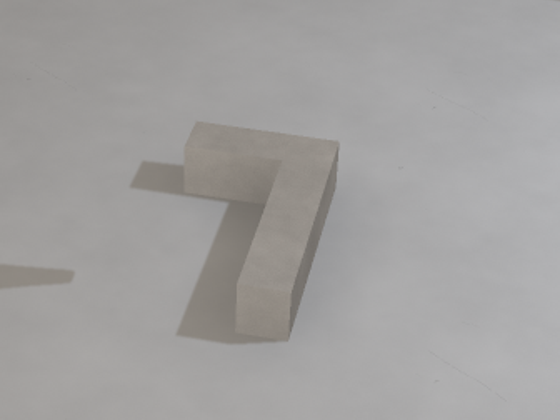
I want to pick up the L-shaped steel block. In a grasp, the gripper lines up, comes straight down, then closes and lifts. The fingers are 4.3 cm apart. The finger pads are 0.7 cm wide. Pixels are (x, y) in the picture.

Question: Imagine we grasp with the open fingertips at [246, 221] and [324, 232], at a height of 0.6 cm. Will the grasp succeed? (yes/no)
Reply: yes
